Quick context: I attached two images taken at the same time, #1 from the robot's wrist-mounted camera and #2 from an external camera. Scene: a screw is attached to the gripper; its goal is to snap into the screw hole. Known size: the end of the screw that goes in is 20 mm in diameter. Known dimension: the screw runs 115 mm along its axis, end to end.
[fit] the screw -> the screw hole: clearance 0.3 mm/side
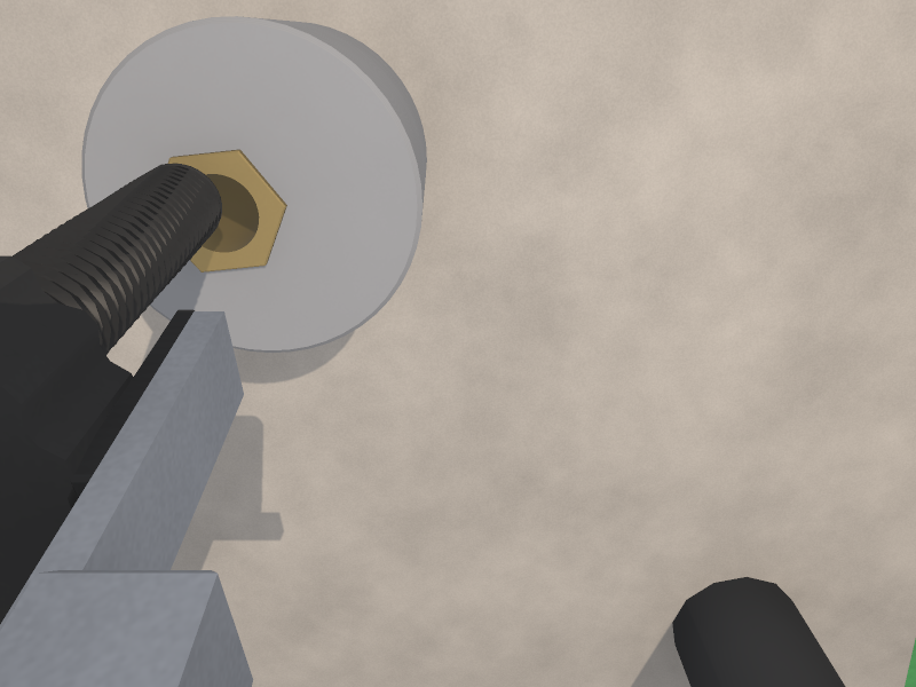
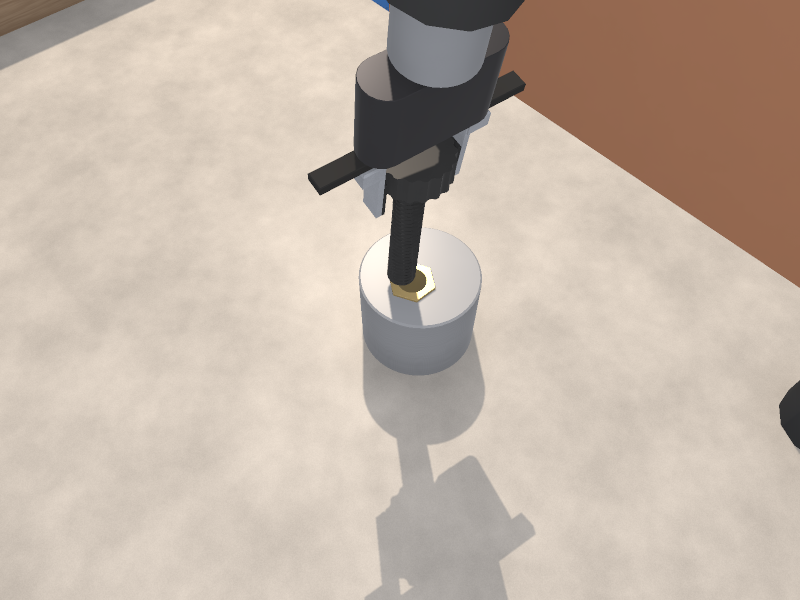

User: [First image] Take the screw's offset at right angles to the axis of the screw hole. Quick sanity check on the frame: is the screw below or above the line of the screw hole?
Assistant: Above
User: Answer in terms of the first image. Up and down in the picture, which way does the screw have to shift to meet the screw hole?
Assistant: Down
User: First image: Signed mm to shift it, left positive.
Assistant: -6 mm
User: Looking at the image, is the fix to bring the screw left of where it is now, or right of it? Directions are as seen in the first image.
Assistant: The fix is to bring it right.
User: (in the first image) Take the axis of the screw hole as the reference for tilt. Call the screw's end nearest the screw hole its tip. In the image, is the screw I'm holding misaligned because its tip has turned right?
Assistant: No
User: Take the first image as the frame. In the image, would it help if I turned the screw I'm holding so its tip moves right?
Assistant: Yes
